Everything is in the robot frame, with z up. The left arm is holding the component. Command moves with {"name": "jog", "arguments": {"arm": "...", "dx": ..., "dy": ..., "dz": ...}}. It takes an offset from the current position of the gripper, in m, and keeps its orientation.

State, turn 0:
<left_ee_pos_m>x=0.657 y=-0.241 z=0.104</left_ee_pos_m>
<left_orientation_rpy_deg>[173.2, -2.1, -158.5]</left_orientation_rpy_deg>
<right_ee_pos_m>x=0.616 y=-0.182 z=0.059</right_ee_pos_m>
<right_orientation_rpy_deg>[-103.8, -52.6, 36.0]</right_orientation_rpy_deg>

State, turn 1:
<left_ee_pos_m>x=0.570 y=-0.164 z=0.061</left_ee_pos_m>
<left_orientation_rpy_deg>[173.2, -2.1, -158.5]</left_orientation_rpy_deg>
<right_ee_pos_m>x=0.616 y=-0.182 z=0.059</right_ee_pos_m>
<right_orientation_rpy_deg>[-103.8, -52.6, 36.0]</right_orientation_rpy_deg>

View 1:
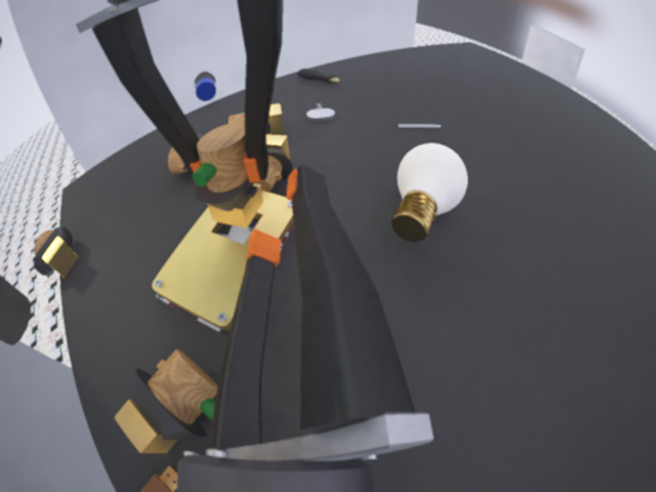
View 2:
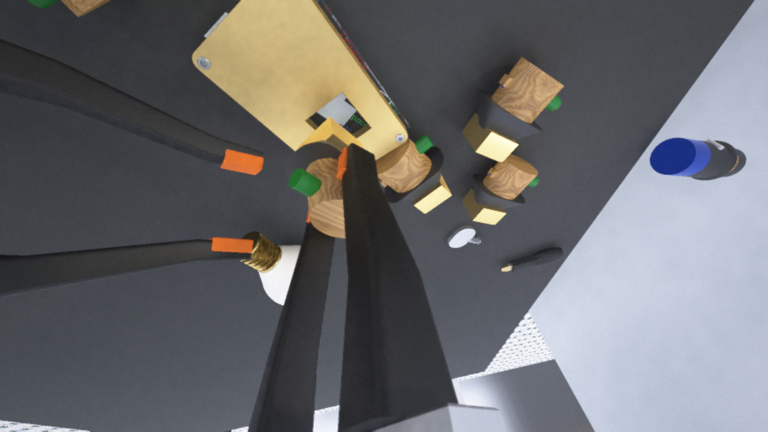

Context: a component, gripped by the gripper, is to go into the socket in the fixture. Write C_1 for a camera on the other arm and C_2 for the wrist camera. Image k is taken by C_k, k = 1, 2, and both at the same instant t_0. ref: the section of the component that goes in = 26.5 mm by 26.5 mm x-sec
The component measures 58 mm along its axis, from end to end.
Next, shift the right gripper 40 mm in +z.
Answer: {"name": "jog", "arguments": {"arm": "right", "dx": 0.000, "dy": 0.000, "dz": 0.040}}
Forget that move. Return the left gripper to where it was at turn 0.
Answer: {"name": "jog", "arguments": {"arm": "left", "dx": 0.087, "dy": -0.077, "dz": 0.043}}
